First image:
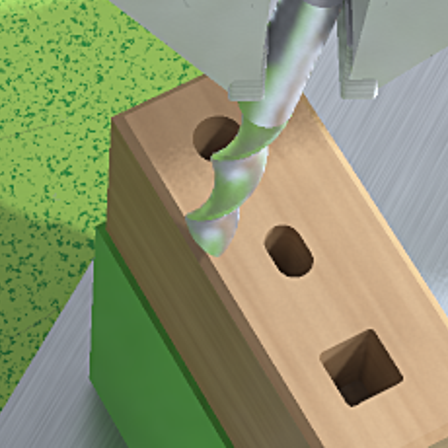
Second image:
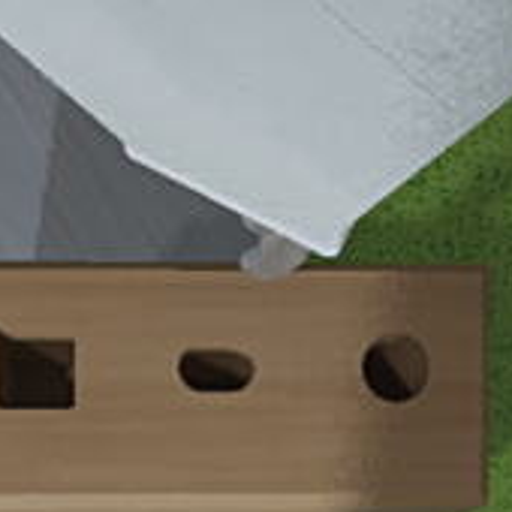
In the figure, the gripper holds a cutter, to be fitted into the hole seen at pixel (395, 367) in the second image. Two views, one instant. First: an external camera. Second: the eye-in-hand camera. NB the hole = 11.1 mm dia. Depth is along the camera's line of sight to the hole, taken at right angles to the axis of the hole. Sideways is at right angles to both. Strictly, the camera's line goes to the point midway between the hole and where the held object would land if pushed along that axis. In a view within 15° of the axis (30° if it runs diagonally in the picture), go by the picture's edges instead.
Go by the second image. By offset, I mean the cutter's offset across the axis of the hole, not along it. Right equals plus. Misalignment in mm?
-25.2 mm
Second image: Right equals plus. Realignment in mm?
25.2 mm
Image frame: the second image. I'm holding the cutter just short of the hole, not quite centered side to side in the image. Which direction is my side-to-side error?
Leftward.
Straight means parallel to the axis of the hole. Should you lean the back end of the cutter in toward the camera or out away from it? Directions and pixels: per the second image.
away
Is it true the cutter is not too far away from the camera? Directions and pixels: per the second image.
No
